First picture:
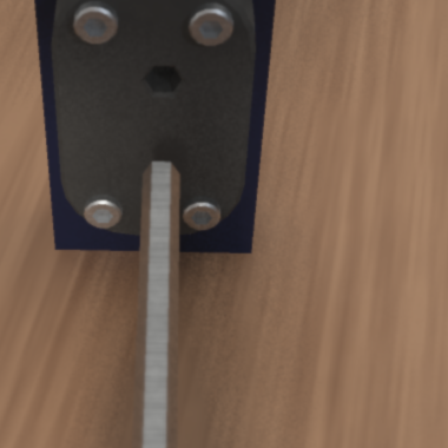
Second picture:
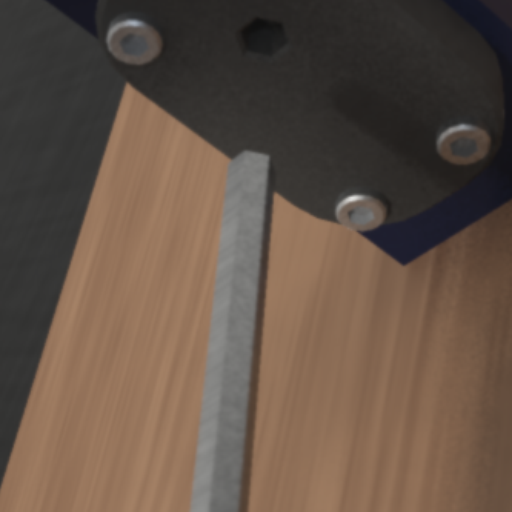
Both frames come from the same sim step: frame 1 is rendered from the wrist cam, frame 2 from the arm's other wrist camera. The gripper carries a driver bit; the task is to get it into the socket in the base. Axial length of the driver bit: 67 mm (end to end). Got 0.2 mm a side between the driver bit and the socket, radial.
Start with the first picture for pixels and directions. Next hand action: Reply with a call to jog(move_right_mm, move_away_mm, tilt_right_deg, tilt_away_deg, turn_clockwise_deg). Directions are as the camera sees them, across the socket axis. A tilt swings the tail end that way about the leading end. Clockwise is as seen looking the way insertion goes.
jog(-0.1, 0.0, 0, 0, 0)
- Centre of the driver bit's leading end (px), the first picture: (161, 172)
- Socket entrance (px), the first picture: (163, 81)
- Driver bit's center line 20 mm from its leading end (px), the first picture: (158, 305)
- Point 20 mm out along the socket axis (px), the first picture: (160, 194)
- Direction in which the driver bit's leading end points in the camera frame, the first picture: [0.02, -0.76, 0.65]
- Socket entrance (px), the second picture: (264, 40)
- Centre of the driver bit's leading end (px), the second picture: (252, 166)
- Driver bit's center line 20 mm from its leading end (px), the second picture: (234, 348)
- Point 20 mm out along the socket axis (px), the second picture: (248, 196)
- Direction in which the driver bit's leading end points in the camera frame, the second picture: [0.10, -0.79, 0.61]
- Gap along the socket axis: 16 mm
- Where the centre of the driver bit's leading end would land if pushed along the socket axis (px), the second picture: (264, 39)
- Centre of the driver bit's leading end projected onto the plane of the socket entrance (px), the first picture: (164, 81)
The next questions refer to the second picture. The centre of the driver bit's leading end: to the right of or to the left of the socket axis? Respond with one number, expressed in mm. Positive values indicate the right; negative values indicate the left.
0
